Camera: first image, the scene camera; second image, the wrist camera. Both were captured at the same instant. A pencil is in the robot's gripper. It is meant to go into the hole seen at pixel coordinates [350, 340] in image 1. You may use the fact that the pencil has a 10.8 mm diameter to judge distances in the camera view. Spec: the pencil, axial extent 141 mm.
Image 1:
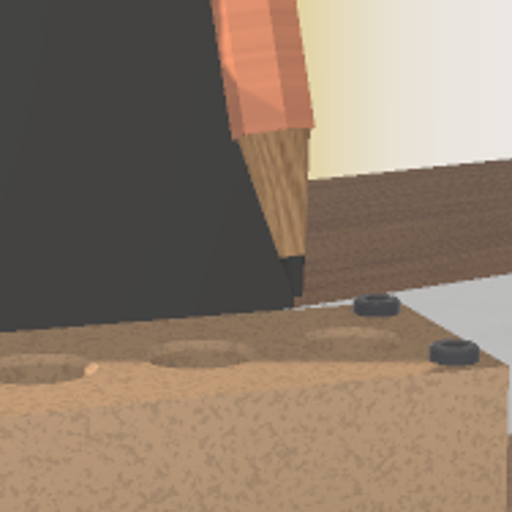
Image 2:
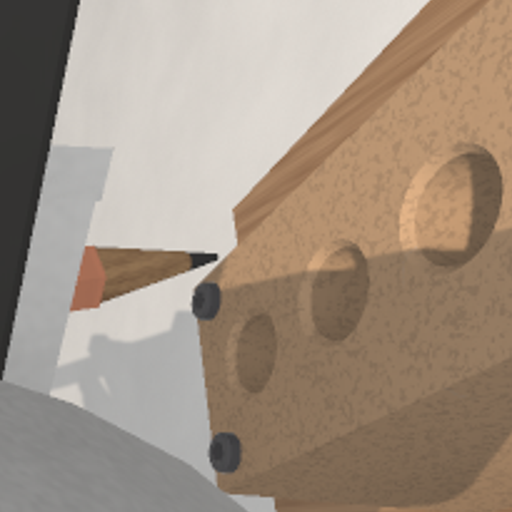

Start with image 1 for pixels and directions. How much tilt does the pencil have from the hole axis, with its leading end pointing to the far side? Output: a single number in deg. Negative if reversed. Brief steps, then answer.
If it were straight, the pencil would be seen about 77° from end-on
It's seen about 90° from end-on
Its back end leans 90 - 77 = 13° to the far side, so its leading end points to the near side
Final answer: -13

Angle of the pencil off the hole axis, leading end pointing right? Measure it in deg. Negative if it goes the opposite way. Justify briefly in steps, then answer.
Leading end at x=298, y=296
30 mm back along its center line: x=263, y=64
If it were straight, that would be at x=296, y=63
The difference has a component of 34.7 px left
At about 8.04 px/mm, that's 34.7 / 8.04 = 4.3 mm
Its back end leans asin(4.3 / 30) = 8° that way, so its leading end points right
Final answer: 8

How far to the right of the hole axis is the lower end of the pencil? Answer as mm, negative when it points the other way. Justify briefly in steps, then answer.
Leading end at x=298, y=296, hole at x=350, y=340
Gap along the axis ≈ 9.4 mm
Pushed straight in, it lands at x=298, y=367
Its miss has a component of 51.6 px left
Scale that way ≈ 7.57 px/mm
Offset = 51.6 / 7.57 = 6.8 mm
Final answer: -6.8

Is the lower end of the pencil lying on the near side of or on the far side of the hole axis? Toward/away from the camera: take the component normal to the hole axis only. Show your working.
Image 1: leading end at x=298, y=296, hole at x=350, y=340
Image 2: leading end at x=216, y=257, hole at x=249, y=352
Let g be the gap along the axis, d the offset away from image 1's camera, and s the offset to the right in image 1
s ≈ -6.8 mm
In image 1 it looks 5.6 mm out along the axis: 0.97 g + 0.25 d = 5.6
In image 2 it looks -14.5 mm across the axis (down is positive): 1.0 d + 0.09 s = -14.5
Solving: g = 9.4 mm, d = -13.9 mm
Final answer: near side
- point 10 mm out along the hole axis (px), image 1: x=350, y=269
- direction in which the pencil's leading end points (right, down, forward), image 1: [0.14, 0.99, 0.06]
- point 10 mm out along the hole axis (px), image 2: x=186, y=348
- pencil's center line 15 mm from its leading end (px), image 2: x=125, y=270
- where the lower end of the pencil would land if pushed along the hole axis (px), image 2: x=279, y=261
